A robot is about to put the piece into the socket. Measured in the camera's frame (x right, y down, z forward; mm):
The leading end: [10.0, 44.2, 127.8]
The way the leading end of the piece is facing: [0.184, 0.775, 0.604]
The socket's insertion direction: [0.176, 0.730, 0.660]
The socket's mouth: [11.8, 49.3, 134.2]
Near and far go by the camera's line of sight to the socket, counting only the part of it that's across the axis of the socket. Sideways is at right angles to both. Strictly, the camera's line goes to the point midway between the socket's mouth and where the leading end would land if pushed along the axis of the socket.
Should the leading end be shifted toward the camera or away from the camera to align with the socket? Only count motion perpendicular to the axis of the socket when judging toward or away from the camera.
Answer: away
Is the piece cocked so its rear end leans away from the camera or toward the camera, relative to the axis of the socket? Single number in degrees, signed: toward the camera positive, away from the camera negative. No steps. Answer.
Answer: -4
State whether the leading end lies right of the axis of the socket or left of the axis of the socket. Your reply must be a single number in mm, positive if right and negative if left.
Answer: -1
